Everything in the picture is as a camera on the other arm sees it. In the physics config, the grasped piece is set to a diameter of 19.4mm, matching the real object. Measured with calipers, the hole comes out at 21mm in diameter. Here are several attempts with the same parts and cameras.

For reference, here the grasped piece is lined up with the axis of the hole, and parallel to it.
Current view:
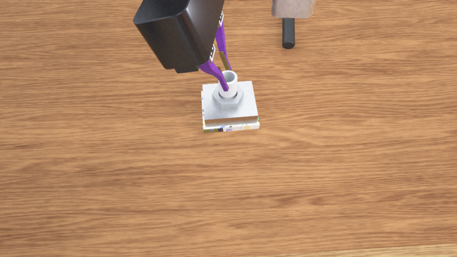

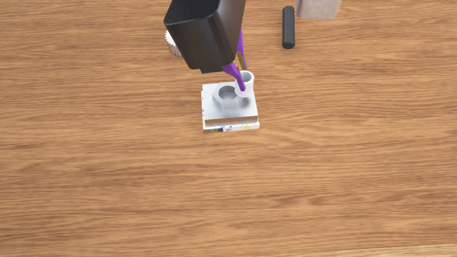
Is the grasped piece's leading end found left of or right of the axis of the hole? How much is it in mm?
Right, 17 mm
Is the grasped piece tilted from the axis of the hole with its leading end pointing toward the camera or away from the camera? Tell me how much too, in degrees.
Toward, 0.2 degrees
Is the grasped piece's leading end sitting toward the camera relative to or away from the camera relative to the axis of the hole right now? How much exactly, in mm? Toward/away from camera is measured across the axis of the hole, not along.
Away, 3 mm
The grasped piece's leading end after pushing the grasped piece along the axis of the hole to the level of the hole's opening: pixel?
(243, 91)
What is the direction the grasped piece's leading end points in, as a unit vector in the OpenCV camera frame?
[0.00, 0.53, 0.85]
